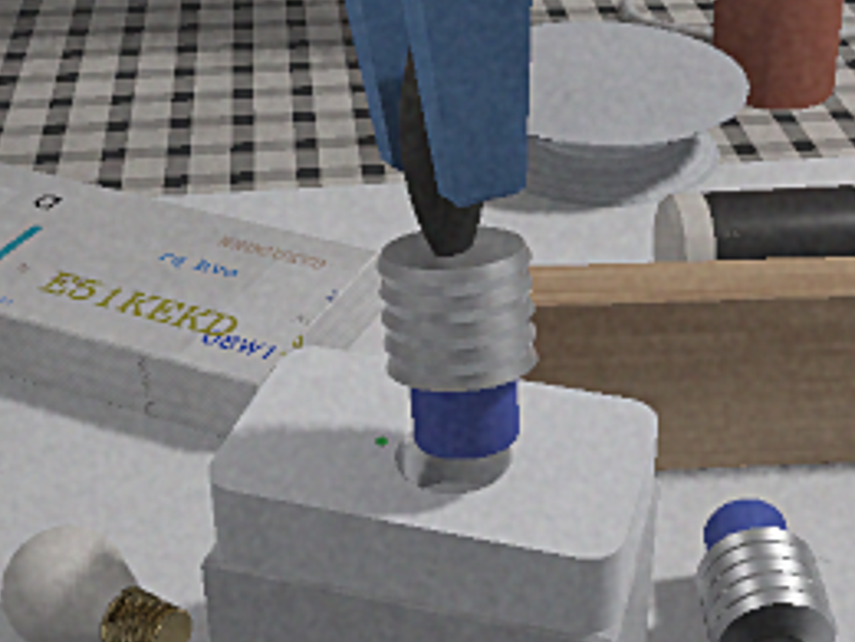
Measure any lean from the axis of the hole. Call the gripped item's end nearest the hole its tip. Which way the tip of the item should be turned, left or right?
It should be turned to the left.
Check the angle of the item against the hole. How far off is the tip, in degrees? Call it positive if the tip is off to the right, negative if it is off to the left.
+3.9°
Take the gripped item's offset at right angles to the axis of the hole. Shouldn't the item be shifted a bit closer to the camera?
No
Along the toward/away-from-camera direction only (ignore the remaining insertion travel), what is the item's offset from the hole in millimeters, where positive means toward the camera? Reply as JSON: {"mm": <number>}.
{"mm": 4}
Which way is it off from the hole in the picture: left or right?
Right
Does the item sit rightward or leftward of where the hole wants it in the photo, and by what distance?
Rightward, 2 mm
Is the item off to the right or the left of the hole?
It's off to the right.
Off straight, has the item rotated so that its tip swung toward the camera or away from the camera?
Toward the camera
